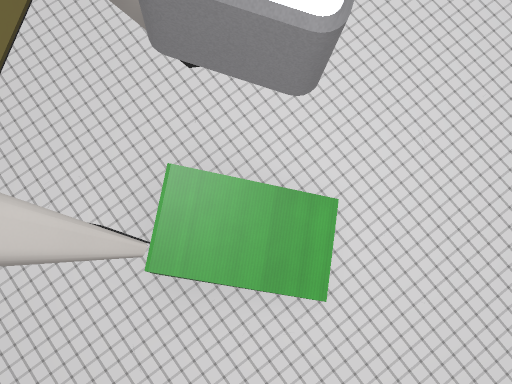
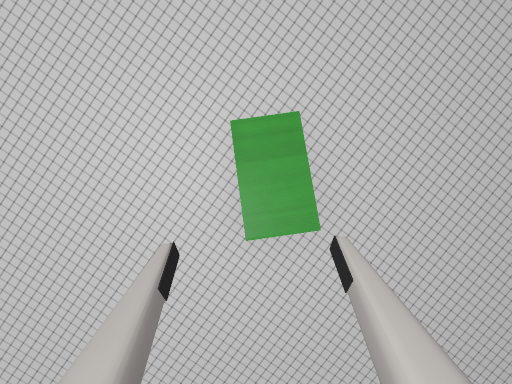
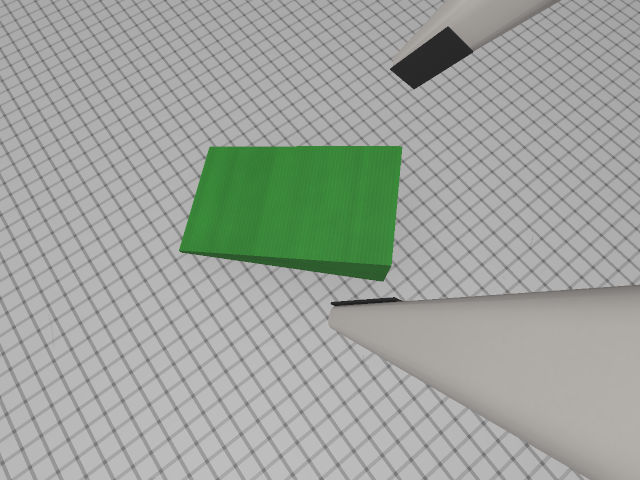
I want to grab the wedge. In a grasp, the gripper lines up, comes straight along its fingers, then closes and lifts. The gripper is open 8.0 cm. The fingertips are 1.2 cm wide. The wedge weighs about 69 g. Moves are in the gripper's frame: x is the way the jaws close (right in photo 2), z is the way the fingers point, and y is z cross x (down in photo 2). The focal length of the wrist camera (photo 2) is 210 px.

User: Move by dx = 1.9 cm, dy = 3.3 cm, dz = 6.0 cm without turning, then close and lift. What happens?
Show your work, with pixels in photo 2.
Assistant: Open fingertips: (228, 211) and (323, 207)
Their height above the table: 0.7 cm
Way in: clear.
The fingers overlap it by 2.4 cm from their tips.
Width at the pads: 5.9 cm
Once gripped, the pads press on it head-on.
Weight: about 69 g
Center of mass: (275, 188)
The pads can hold that.
Answer: It's held firmly, and lifts cleanly.

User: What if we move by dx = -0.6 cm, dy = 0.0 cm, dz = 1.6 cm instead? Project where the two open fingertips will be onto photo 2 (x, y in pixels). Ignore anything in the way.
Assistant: (174, 225) and (313, 220)

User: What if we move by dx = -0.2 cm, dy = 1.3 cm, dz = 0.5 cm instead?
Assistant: (181, 255) and (320, 249)
